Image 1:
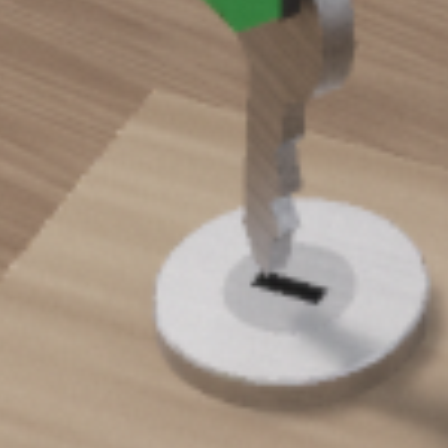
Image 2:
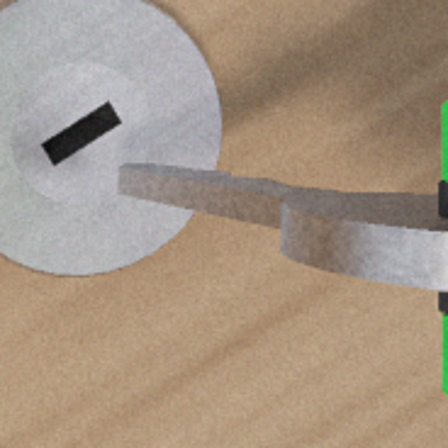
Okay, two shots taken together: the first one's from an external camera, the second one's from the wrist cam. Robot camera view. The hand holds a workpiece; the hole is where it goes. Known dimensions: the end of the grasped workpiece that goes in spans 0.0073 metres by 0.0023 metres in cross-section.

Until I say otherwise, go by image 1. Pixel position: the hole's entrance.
[289, 287]
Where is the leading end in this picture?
[270, 264]
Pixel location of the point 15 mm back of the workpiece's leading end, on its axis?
[275, 147]
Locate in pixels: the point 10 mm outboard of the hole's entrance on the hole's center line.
[285, 210]
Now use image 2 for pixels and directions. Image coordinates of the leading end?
[136, 176]
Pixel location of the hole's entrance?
[81, 133]
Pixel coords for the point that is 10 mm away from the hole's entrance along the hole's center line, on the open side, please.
[140, 149]
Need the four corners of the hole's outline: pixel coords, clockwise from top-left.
[40, 144], [108, 100], [122, 122], [53, 166]
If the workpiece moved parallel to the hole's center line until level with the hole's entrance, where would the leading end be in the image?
[101, 165]
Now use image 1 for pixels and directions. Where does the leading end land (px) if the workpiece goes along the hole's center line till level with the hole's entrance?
[273, 310]
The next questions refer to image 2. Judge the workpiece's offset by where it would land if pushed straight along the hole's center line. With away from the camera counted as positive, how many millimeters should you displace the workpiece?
-2.8 mm
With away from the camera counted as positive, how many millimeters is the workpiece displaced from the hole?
2.8 mm
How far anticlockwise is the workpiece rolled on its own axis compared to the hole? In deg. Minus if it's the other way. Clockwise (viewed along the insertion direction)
-33
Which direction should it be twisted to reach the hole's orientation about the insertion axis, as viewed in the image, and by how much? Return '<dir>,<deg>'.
counterclockwise,33
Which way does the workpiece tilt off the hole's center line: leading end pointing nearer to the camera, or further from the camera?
Nearer
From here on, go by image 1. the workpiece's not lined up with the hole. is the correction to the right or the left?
to the right
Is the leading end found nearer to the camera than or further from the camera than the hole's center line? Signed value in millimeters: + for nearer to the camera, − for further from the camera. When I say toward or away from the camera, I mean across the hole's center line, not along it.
3.1
